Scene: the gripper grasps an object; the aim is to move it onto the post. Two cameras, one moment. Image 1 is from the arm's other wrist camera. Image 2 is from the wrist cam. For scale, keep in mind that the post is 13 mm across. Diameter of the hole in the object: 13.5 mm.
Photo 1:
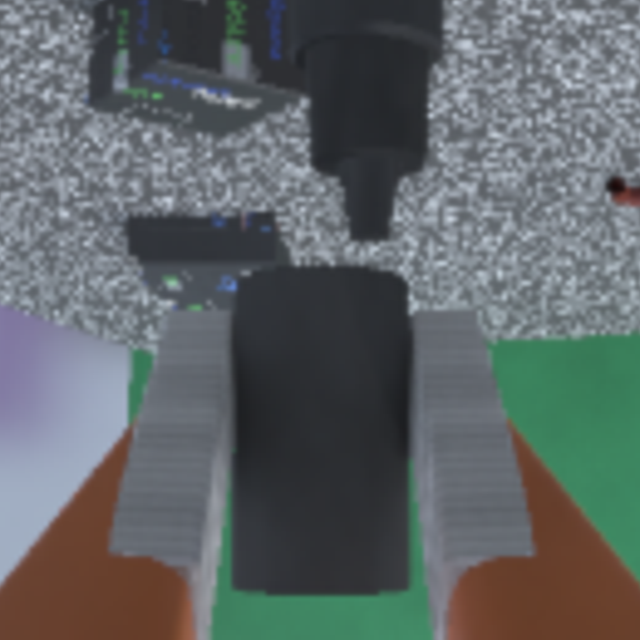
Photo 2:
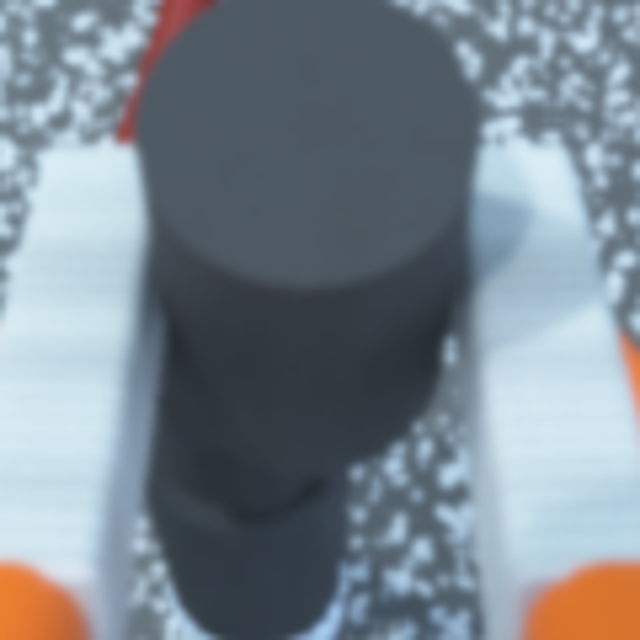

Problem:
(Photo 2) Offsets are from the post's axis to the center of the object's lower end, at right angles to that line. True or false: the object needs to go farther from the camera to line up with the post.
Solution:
True
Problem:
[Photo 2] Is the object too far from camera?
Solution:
No
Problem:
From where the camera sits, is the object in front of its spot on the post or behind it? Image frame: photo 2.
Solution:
in front
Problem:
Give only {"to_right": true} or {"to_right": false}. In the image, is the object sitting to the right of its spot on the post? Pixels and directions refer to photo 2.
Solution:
{"to_right": true}
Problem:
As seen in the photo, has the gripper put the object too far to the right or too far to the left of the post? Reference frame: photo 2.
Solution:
It has put it too far to the right.
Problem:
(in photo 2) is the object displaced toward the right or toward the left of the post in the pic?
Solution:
toward the right
